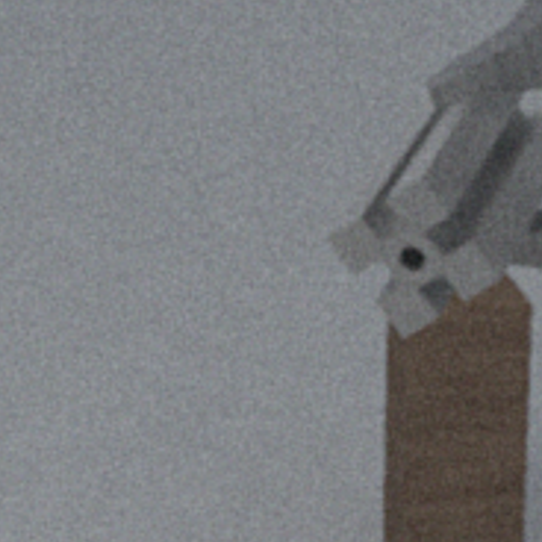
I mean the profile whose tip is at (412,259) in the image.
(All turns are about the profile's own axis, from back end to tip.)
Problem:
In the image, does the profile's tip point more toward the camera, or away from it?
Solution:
Toward
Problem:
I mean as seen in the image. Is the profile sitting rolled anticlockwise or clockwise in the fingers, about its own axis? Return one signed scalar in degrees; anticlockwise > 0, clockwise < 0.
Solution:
+27
